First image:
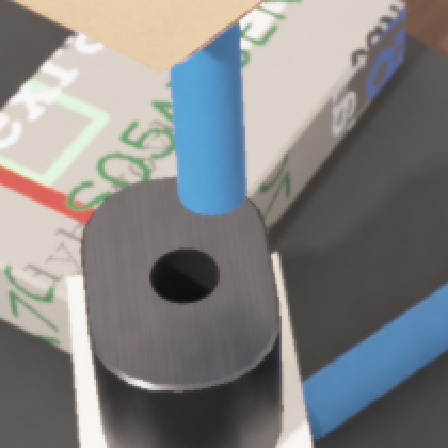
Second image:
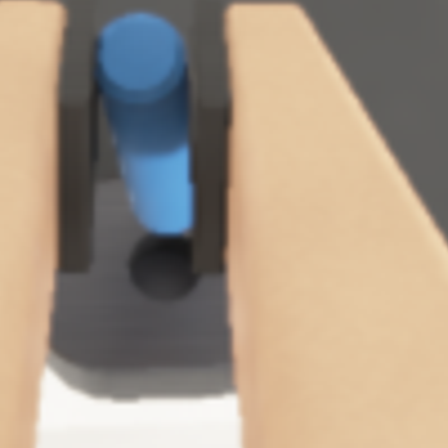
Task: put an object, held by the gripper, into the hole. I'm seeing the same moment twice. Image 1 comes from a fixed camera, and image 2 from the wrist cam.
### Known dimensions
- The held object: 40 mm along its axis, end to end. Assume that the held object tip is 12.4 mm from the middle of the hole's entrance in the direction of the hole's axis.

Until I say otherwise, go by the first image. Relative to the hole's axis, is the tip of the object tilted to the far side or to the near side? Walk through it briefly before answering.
If it were straight, the object would be seen about 41° from end-on
It's seen about 45° from end-on
Its back end leans 45 - 41 = 4° to the far side, so its tip points to the near side
Answer: Near side
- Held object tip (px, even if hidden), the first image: [213, 195]
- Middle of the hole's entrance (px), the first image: [184, 275]
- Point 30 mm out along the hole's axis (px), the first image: [168, 74]
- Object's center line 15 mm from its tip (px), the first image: [206, 83]
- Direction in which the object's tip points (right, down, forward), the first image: [0.02, 0.74, 0.68]
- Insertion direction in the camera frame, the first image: [0.02, 0.69, 0.73]
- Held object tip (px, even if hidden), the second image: [168, 199]
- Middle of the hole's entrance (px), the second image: [165, 265]
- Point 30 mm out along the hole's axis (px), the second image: [171, 185]
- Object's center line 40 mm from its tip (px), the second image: [138, 55]
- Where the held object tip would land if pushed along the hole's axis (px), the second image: [166, 231]
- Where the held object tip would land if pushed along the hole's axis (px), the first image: [217, 273]

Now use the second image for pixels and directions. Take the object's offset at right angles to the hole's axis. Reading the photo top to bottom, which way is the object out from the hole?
Toward the top
